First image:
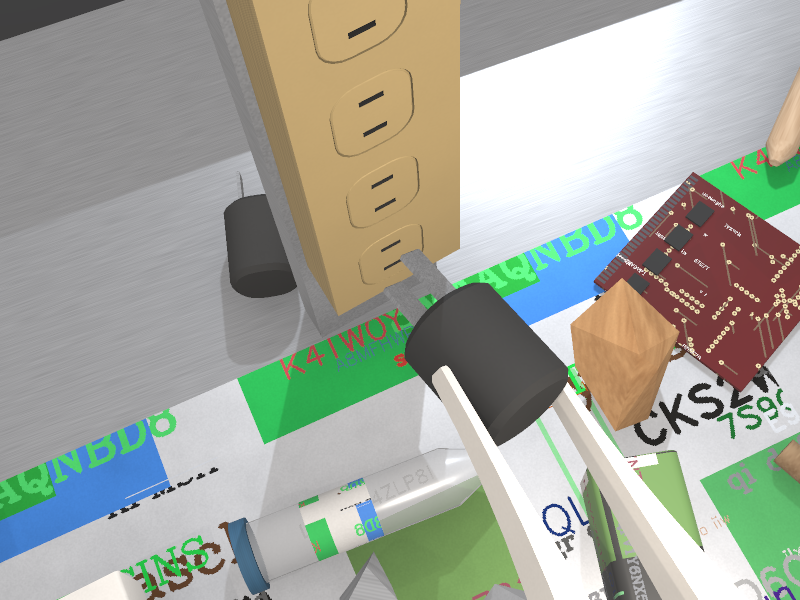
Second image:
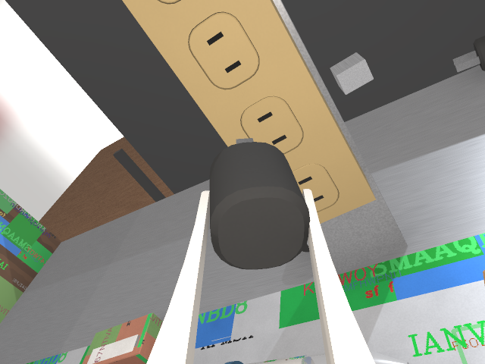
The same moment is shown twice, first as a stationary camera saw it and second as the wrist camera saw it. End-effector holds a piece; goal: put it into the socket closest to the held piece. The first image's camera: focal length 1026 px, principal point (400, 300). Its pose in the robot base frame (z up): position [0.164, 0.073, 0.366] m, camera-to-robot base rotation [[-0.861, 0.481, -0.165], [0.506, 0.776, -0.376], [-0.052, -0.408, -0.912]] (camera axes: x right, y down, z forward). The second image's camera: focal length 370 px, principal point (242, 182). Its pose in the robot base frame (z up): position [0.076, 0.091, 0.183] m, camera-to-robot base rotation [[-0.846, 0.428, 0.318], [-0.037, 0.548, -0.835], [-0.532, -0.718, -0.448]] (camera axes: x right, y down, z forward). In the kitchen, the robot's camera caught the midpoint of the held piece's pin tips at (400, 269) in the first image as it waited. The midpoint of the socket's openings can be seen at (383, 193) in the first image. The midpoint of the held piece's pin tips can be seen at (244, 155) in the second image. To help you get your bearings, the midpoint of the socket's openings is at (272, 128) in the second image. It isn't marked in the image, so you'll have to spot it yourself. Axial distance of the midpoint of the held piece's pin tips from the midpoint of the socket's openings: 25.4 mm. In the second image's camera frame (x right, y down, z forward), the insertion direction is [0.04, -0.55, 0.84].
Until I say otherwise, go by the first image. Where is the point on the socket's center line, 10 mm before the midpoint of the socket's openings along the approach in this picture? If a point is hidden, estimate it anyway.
(402, 220)

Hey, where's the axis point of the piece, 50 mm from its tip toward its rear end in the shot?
(528, 411)

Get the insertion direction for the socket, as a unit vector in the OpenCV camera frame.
[-0.51, -0.78, 0.38]

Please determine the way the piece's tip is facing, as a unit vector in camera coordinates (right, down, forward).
[-0.62, -0.70, 0.35]

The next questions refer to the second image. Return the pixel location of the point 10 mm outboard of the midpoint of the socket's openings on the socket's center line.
(272, 138)

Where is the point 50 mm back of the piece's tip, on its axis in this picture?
(261, 233)

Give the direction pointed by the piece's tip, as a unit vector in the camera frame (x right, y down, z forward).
[-0.08, -0.48, 0.87]

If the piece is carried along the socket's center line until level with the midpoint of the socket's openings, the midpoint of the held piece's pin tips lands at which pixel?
(246, 127)

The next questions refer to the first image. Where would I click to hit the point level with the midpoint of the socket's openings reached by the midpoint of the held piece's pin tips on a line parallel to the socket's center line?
(352, 197)

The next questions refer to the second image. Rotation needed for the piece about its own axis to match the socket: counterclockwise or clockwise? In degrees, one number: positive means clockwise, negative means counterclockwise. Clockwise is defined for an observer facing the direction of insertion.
-30

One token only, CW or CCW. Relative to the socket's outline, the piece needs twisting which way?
CCW

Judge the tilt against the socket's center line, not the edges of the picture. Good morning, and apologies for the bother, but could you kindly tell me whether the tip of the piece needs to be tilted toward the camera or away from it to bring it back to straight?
Toward

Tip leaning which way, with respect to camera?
Away from the camera.

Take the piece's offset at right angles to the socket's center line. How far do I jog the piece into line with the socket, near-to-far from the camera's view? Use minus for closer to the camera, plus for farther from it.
+0.8 mm

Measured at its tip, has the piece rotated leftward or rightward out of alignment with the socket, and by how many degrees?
Leftward, 7°

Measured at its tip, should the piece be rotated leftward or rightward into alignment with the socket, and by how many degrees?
Rightward, 7°

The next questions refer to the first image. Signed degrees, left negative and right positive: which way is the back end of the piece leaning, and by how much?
+8°

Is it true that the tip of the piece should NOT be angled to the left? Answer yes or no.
yes
